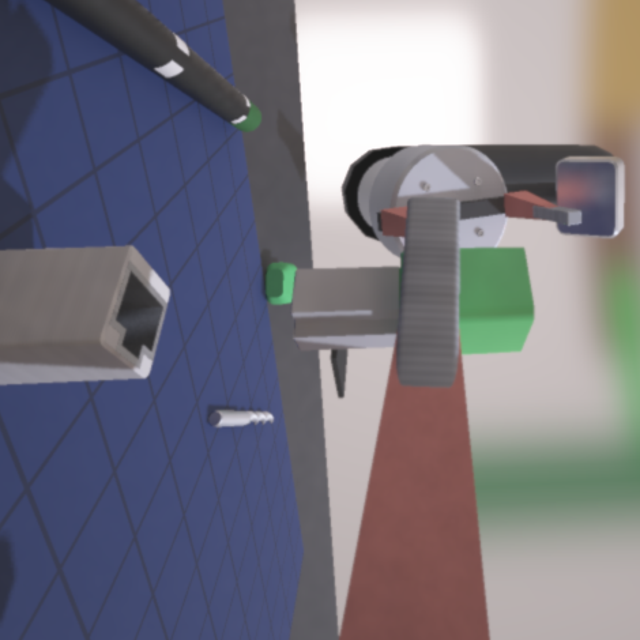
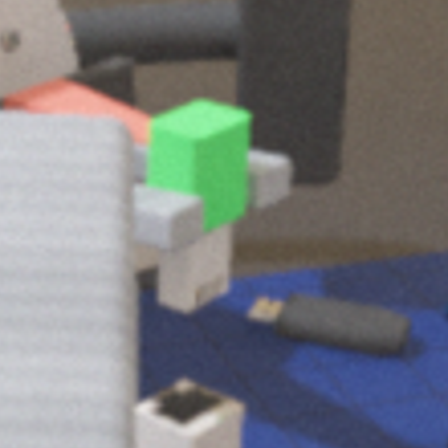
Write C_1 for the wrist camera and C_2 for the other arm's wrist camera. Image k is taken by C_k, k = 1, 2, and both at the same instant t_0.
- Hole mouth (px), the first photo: (141, 312)
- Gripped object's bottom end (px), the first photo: (299, 307)
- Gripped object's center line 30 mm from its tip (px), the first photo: (502, 301)
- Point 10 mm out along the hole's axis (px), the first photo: (211, 310)
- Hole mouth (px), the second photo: (188, 406)
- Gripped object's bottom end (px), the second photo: (192, 296)
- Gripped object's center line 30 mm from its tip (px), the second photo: (199, 136)
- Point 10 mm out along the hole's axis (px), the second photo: (191, 358)
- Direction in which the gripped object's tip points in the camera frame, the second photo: [0.02, 0.86, 0.51]
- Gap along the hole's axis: 22.7 mm
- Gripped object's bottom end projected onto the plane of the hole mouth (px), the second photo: (187, 406)
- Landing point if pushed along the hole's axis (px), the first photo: (141, 314)

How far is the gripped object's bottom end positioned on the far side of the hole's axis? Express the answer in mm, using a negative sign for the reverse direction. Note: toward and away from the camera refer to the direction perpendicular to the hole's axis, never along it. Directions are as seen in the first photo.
0.2

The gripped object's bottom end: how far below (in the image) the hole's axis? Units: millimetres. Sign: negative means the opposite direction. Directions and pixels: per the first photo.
0.2
